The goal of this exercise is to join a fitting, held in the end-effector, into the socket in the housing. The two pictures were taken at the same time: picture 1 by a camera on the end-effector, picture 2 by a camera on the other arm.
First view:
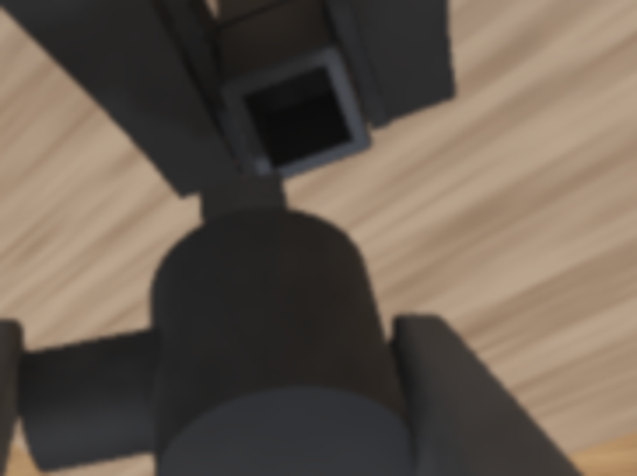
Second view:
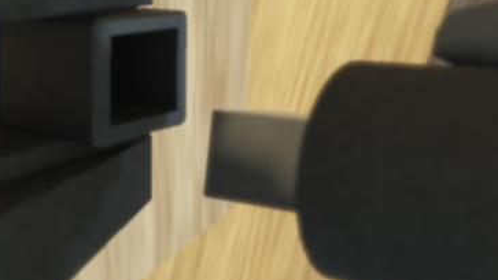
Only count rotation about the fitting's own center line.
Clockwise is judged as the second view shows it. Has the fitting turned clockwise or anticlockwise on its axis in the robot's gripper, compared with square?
Anticlockwise

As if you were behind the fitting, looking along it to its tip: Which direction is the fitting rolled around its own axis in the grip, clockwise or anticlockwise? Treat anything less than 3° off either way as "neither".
Anticlockwise

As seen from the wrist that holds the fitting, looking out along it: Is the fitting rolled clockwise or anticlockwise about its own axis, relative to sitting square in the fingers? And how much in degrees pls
Anticlockwise, 10.8°

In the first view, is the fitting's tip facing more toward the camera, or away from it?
Away

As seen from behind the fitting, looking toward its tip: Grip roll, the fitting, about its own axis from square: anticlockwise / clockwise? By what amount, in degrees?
Anticlockwise, 10.8°
